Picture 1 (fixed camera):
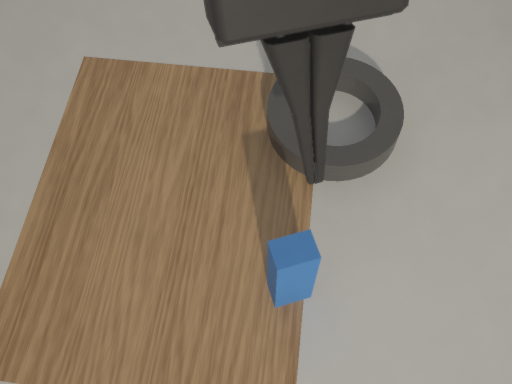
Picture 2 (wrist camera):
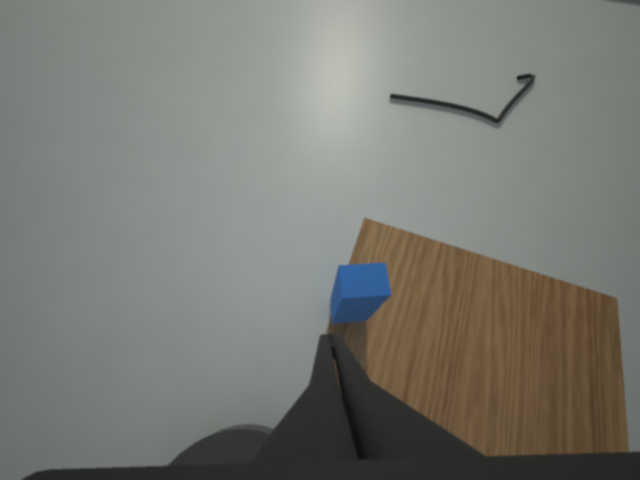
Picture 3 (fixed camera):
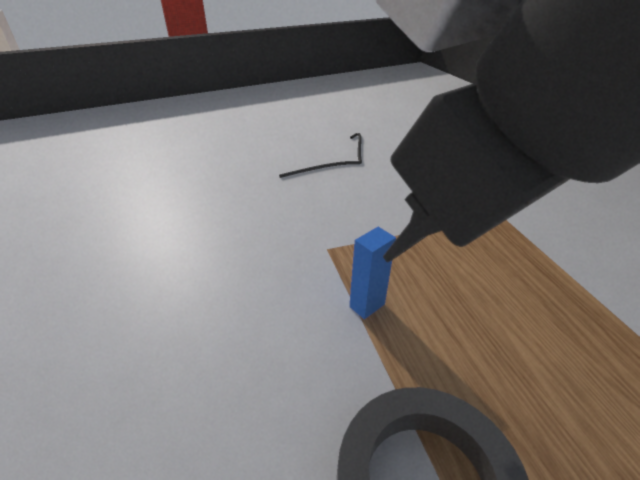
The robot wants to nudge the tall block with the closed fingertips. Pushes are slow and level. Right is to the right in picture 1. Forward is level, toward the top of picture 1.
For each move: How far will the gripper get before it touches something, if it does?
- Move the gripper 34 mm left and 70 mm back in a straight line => All the way
